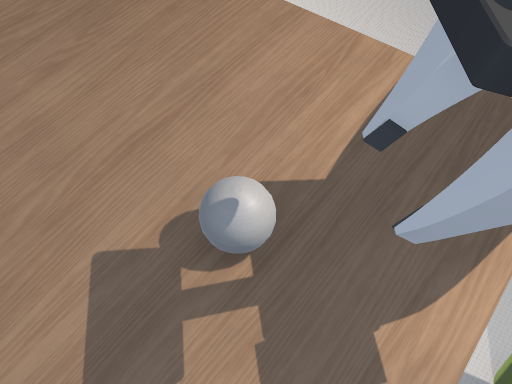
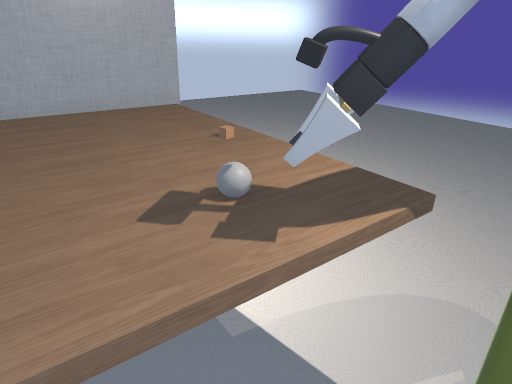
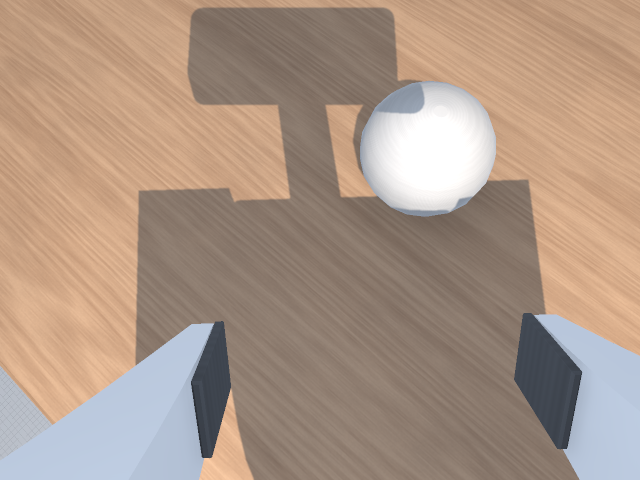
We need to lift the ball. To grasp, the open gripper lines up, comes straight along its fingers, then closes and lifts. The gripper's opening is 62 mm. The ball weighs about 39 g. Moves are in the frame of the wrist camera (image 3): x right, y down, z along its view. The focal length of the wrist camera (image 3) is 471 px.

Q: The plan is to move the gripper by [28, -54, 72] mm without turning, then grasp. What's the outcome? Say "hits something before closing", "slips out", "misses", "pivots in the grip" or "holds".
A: holds
